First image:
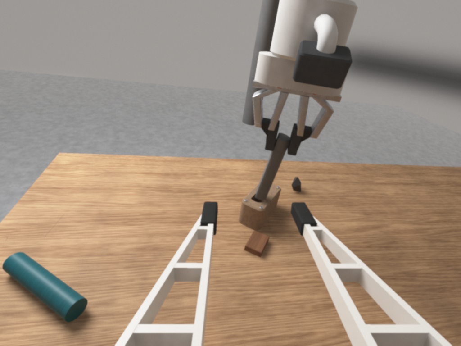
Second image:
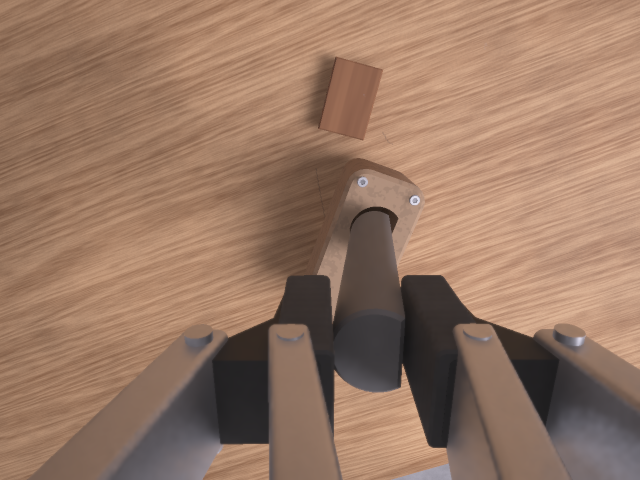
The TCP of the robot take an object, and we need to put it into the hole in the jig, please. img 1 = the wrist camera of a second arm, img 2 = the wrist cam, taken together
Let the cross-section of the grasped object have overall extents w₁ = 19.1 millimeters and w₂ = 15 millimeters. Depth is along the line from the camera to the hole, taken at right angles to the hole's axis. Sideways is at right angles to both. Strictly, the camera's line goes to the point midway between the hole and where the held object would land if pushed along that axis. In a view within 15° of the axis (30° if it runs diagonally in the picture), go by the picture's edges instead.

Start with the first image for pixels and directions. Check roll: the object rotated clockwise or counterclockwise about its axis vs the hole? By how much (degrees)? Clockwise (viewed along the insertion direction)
20 deg counterclockwise
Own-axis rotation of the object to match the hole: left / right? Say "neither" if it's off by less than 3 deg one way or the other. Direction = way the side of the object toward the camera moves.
Left
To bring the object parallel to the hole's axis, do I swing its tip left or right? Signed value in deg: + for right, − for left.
7
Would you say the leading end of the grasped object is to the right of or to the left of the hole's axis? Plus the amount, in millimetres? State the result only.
1.0 mm right
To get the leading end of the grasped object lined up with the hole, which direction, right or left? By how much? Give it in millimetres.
1.0 mm left
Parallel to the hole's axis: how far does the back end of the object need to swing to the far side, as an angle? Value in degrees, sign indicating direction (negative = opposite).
2
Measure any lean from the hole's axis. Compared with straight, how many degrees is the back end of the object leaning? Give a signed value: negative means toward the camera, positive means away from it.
-2°
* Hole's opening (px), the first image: x=258, y=197
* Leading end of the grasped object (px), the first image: x=259, y=195
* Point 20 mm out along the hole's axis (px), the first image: x=261, y=185
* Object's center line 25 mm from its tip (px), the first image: x=265, y=181
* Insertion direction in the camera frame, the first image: [-0.13, 0.85, 0.52]
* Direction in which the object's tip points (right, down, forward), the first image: [-0.24, 0.80, 0.55]
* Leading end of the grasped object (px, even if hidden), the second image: x=374, y=233
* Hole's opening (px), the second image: x=375, y=231
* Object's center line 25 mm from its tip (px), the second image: x=374, y=252
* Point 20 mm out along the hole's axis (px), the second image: x=382, y=248
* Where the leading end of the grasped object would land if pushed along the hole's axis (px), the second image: x=373, y=230
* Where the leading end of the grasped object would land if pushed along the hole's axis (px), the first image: x=258, y=197
